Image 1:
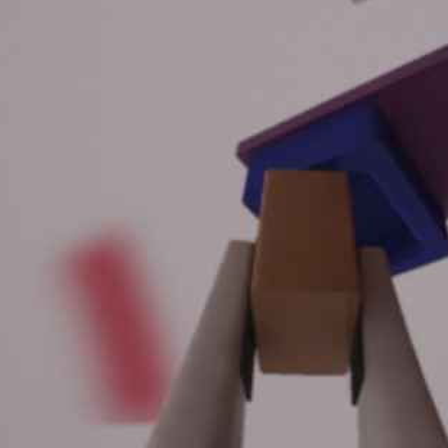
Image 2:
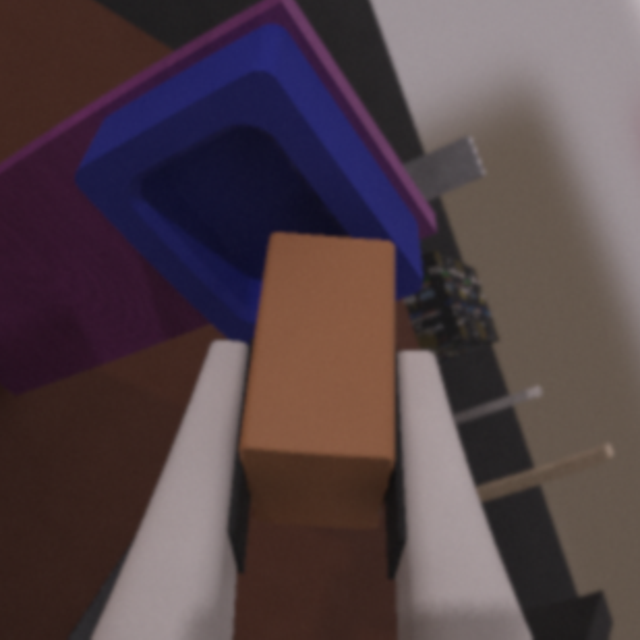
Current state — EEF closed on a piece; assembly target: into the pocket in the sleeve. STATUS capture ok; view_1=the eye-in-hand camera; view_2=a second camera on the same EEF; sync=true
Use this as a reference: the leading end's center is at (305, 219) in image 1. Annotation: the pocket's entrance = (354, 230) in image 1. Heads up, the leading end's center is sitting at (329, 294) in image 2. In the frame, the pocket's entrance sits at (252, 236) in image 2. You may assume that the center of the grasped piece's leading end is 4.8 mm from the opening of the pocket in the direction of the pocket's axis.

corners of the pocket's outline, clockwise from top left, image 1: (277, 206), (365, 170), (423, 250), (346, 277)
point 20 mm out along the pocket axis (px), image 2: (238, 315)
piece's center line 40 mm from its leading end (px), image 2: (316, 488)
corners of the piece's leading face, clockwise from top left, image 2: (269, 230), (395, 240), (378, 346), (275, 338)
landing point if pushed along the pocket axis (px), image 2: (330, 277)
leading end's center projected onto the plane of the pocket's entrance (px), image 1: (305, 206)
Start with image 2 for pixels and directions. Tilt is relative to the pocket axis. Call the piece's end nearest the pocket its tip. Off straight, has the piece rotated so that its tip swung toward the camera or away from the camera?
Toward the camera
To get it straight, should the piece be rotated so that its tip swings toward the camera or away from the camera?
Away from the camera
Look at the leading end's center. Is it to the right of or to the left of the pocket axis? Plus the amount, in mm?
right, 16.0 mm
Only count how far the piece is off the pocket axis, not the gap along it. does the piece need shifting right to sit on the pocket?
no
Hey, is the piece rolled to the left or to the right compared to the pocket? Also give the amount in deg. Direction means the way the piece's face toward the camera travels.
right, 34 degrees
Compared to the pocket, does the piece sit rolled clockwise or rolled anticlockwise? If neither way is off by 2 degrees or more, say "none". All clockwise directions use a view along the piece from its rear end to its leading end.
clockwise
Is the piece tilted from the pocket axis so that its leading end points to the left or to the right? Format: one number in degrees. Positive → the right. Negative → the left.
1
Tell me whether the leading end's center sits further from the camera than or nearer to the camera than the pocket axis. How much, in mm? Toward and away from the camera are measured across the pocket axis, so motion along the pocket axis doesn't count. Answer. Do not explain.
further, 8.5 mm
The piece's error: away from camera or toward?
Away from the camera.
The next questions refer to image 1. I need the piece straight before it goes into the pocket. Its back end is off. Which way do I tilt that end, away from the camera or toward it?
Away from the camera.
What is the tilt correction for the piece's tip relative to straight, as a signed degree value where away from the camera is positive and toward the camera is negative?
-6°
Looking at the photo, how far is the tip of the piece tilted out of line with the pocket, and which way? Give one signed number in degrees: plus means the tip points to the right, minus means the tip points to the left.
-2°
